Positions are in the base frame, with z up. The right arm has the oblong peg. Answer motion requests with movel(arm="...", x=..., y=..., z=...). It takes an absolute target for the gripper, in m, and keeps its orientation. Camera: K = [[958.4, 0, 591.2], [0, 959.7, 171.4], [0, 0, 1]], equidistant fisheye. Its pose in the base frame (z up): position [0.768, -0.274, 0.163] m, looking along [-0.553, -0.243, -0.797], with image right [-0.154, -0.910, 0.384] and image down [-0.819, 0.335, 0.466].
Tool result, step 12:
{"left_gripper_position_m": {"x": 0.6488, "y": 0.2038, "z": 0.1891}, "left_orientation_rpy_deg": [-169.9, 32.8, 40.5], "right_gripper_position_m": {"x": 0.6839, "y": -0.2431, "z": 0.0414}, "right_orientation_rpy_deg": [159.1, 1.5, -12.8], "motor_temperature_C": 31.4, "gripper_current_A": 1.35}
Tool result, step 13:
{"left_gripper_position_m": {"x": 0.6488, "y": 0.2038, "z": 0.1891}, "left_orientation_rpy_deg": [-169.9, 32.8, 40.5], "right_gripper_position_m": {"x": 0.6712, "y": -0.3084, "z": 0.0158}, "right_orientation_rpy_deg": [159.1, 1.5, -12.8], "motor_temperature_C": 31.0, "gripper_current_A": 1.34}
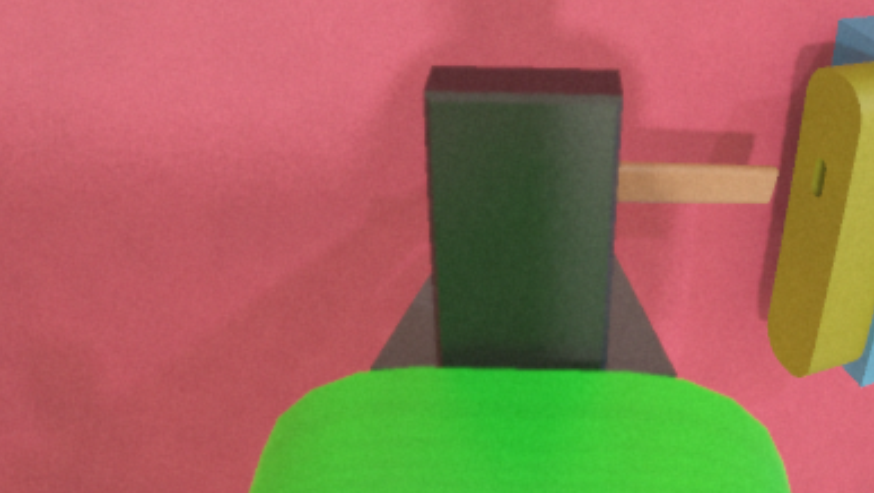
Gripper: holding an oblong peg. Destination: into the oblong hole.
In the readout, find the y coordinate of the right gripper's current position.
-0.3084

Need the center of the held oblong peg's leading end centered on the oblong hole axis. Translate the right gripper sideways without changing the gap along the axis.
movel(arm="right", x=0.6713, y=-0.3084, z=0.0168)
